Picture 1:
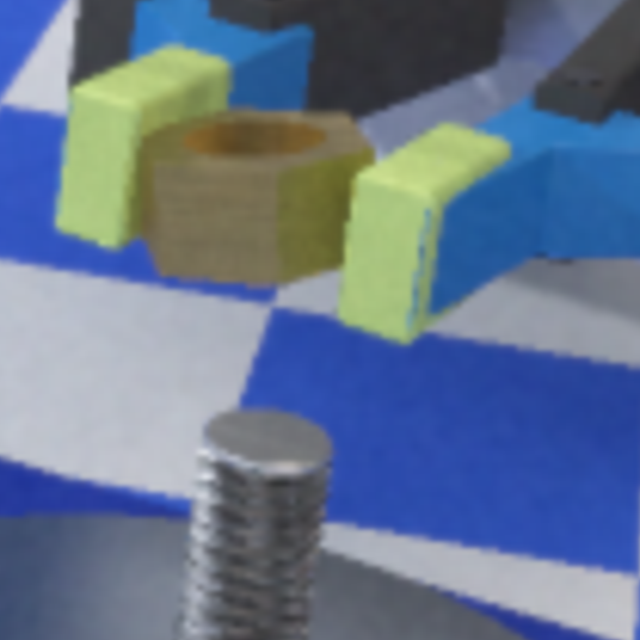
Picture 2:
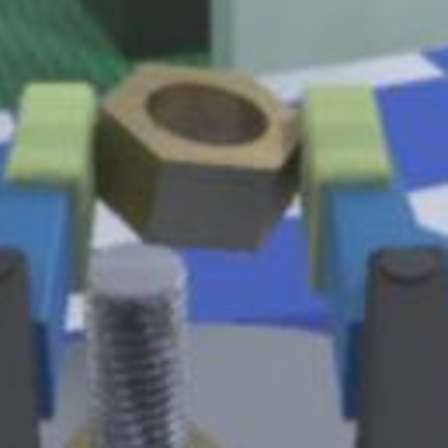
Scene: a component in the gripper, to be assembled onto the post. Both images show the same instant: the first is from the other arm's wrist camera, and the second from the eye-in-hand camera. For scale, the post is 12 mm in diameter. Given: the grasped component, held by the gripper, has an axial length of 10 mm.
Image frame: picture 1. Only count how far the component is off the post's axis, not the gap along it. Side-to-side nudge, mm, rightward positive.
3.0 mm

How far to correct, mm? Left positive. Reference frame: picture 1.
-3.0 mm

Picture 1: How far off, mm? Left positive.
3.0 mm

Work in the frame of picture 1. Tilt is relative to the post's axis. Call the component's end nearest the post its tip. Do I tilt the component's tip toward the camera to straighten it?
No.

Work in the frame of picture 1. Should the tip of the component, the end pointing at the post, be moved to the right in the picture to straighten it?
No

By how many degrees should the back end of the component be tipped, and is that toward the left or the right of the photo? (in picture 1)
9°, toward the right.

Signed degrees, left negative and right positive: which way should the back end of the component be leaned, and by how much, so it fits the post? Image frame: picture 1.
+9°

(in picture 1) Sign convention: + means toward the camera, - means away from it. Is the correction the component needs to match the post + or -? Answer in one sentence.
The correction is +.

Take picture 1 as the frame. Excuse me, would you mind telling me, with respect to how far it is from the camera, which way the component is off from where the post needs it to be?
Too far from the camera
